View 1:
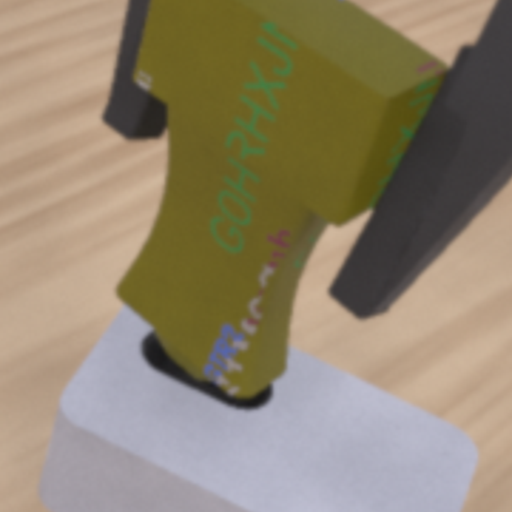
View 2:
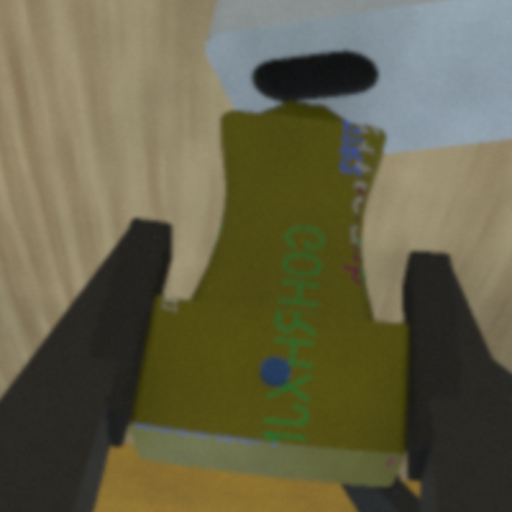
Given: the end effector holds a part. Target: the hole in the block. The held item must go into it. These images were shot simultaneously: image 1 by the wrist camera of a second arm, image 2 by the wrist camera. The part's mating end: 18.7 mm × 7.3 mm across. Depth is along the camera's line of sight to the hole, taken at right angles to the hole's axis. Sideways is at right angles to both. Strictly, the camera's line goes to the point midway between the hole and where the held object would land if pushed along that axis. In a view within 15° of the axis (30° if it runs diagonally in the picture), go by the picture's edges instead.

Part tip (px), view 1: (188, 362)
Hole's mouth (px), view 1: (207, 368)
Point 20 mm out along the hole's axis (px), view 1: (238, 274)
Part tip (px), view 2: (305, 108)
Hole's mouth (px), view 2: (314, 77)
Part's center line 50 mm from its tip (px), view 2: (275, 368)
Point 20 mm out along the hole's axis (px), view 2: (302, 168)
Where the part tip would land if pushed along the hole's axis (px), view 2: (307, 94)
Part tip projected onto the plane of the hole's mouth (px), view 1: (183, 377)
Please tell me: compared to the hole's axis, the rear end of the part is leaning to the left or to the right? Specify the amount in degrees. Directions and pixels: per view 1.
Right, 0.8 deg
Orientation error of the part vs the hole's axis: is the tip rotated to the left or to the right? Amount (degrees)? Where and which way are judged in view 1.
Left, 0.8 deg
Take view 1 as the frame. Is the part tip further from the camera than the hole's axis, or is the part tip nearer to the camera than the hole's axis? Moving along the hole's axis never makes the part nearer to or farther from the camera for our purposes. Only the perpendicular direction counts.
Nearer
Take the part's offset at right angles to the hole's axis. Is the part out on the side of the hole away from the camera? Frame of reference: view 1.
No
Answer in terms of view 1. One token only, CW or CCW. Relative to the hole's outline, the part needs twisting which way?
CCW
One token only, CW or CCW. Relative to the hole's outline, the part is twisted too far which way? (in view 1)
CW
